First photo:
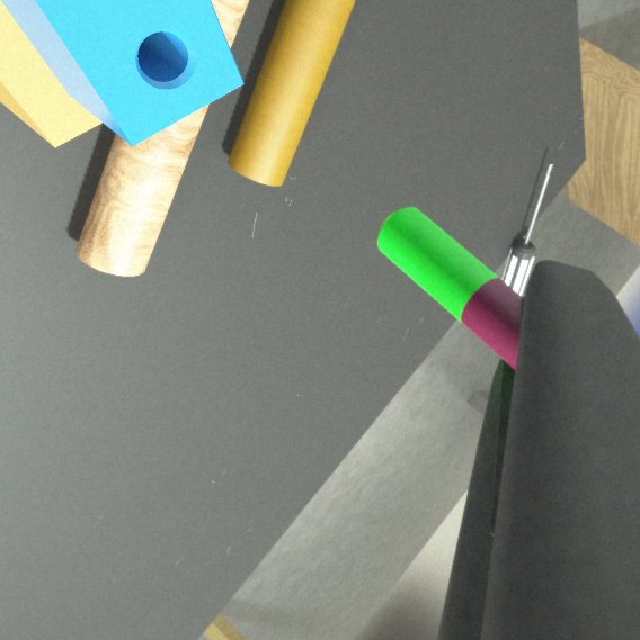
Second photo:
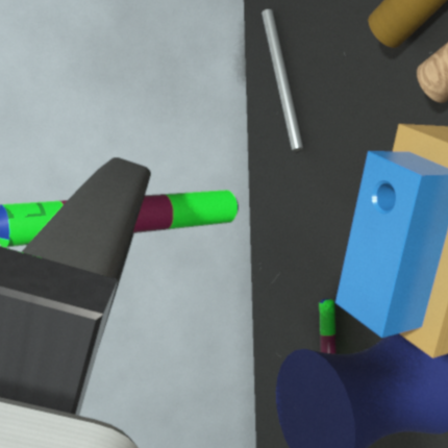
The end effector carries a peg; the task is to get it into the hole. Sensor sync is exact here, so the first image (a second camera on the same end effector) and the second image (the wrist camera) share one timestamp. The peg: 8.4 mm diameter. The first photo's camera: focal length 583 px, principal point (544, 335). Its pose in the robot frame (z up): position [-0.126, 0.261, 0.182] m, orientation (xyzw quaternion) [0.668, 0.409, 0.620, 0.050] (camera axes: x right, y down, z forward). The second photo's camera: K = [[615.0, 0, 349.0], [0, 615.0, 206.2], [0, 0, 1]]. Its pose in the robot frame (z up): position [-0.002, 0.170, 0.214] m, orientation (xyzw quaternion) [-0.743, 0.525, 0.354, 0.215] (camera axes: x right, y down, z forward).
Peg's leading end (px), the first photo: (394, 225)
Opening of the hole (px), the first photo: (167, 59)
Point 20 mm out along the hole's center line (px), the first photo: (244, 116)
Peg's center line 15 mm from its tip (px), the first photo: (463, 284)
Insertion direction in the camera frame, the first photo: [-0.79, -0.57, 0.23]
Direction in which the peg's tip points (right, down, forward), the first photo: [-0.74, -0.63, 0.25]
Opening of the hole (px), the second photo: (383, 197)
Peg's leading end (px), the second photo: (232, 206)
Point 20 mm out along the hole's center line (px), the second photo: (334, 200)
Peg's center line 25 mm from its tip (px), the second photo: (139, 214)
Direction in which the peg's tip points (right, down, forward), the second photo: [0.70, -0.07, 0.71]
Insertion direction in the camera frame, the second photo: [0.75, -0.05, 0.66]
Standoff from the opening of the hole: 54.0 mm
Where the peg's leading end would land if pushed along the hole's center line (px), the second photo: (383, 197)
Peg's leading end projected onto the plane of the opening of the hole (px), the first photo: (167, 60)

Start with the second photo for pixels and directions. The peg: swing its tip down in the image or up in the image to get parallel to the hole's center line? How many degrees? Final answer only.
1.4 degrees down

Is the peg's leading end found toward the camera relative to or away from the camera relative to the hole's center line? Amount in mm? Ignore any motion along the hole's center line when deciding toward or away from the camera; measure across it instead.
0.0 mm

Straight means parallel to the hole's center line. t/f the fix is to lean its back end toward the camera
false

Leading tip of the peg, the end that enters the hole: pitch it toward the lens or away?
Toward the lens

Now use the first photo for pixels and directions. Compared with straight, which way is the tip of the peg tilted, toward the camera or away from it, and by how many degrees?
Away from the camera, 1.7°

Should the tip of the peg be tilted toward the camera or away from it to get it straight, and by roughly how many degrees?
Toward the camera, 1.7°
